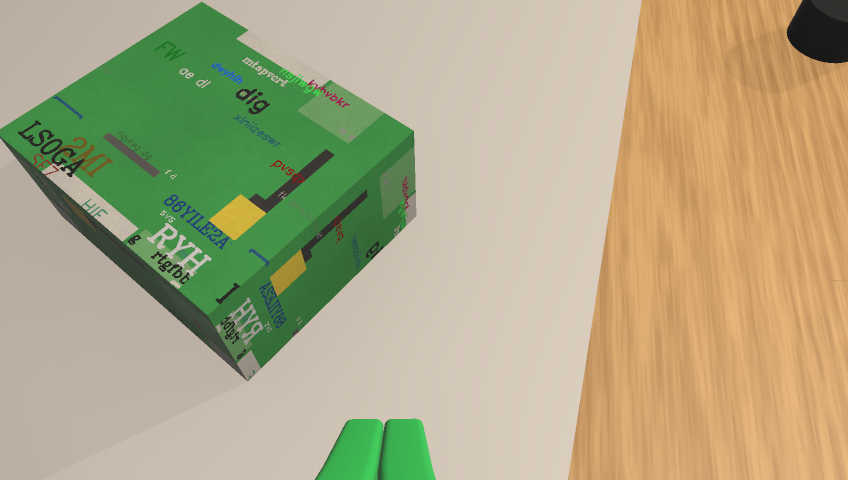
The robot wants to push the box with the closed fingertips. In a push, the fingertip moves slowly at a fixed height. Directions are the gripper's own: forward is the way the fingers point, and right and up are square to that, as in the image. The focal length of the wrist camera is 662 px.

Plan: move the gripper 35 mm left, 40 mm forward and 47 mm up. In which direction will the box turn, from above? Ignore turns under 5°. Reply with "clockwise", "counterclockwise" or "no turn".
no turn
